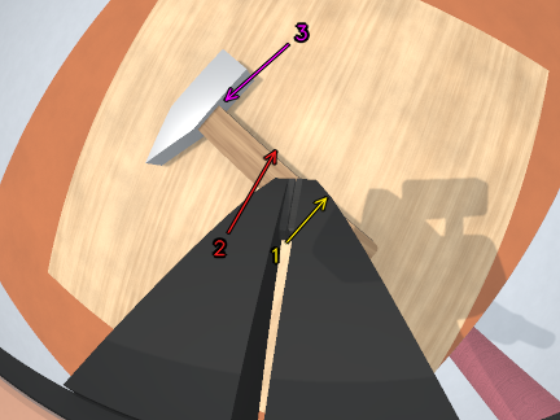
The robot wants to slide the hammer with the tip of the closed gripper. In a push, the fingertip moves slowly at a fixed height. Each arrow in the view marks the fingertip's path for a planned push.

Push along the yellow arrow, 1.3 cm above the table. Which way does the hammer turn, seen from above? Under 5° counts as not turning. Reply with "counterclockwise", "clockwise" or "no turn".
counterclockwise
